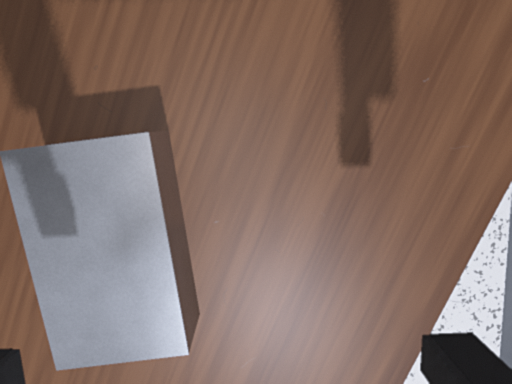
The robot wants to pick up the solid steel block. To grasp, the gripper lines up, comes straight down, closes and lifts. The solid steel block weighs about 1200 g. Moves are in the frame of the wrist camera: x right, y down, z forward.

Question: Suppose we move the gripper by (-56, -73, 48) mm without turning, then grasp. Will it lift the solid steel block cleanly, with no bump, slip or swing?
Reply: No
